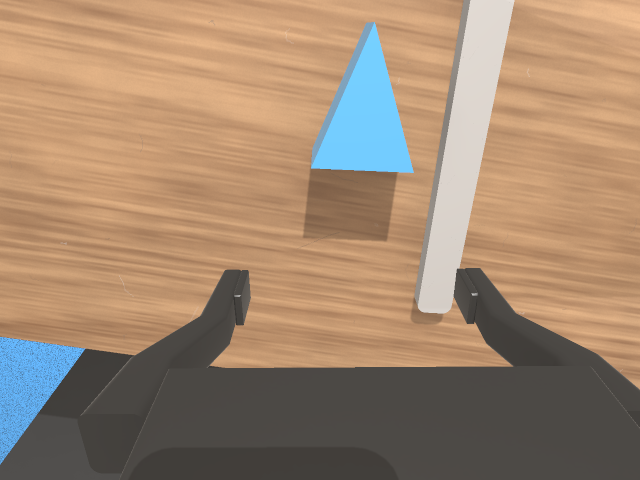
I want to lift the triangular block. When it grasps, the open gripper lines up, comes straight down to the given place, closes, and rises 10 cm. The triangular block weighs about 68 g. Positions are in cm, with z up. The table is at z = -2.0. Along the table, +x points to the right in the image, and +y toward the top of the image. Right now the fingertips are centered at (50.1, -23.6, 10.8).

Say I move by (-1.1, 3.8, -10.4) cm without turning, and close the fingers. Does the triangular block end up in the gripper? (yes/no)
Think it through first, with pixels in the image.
Open fingertips: (251, 121) and (390, 120)
Their height above the table: 2.4 cm
Way in: a finger hits the triangular block at (399, 116).
Answer: no

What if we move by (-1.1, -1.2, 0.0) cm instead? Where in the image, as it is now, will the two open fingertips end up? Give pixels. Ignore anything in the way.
(222, 312) and (421, 311)

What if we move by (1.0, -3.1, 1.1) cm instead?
(278, 375) and (479, 374)

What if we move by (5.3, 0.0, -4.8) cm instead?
(384, 231) and (547, 229)
